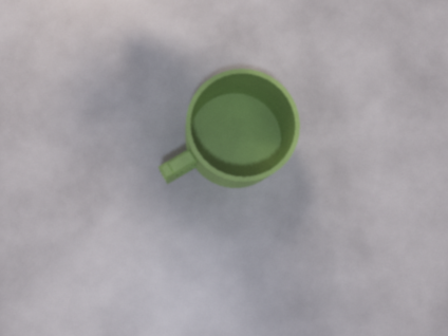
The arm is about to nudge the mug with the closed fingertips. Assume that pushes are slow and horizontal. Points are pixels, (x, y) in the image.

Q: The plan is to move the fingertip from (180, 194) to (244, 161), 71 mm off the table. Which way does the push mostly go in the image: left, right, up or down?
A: right

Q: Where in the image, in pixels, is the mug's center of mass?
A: (231, 136)

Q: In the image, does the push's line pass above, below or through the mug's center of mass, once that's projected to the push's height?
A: Below it

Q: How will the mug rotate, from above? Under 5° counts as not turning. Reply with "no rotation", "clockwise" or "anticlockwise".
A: anticlockwise
